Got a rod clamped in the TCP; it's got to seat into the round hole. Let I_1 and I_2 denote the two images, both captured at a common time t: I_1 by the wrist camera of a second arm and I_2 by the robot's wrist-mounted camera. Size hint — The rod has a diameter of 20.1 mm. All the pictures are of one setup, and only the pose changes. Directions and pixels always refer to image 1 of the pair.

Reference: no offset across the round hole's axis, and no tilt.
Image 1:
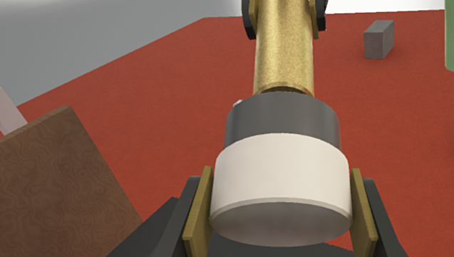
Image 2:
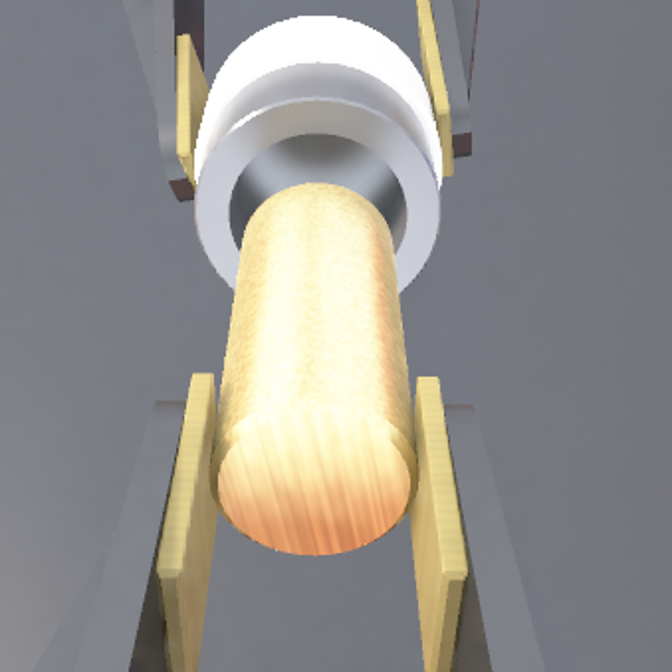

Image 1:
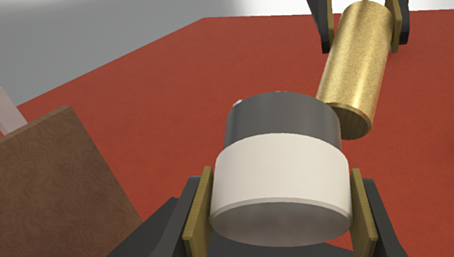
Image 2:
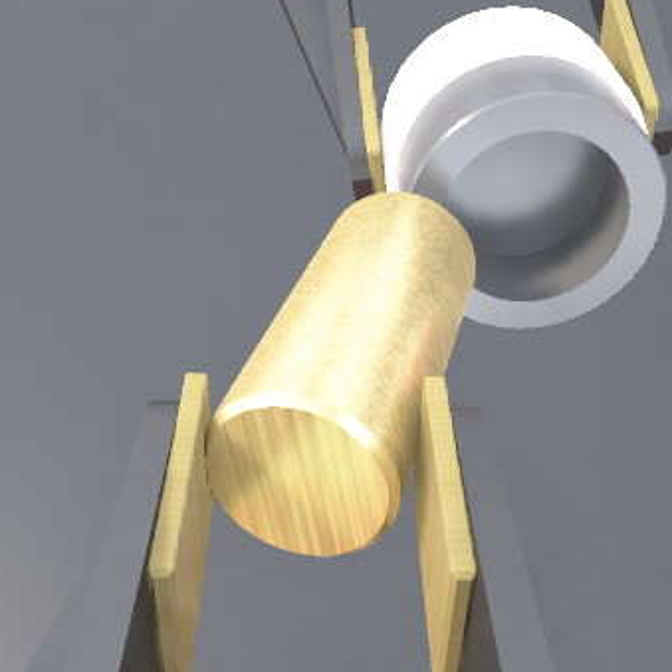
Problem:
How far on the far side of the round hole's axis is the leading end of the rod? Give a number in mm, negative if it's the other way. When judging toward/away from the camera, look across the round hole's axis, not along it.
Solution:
+3.0

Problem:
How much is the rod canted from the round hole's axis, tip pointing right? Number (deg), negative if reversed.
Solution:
-16

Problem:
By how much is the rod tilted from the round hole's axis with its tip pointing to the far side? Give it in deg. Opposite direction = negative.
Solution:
+2
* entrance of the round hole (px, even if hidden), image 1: (283, 128)
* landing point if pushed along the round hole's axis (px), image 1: (340, 131)

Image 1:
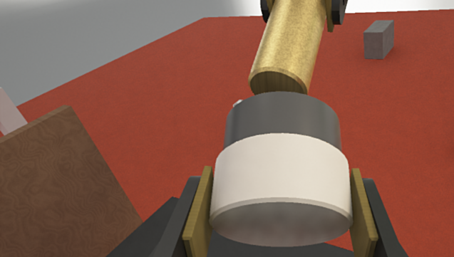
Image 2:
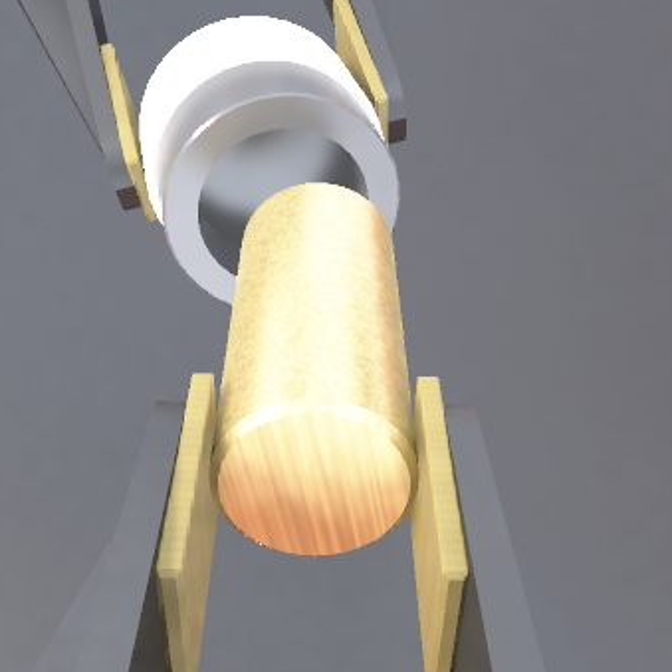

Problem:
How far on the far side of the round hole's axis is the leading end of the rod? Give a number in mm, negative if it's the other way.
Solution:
-0.7

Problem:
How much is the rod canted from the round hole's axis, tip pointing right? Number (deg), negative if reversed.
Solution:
-12

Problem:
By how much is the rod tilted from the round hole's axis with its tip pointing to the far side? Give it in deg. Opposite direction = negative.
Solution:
+2
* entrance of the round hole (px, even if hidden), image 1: (283, 128)
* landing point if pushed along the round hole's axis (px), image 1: (276, 126)
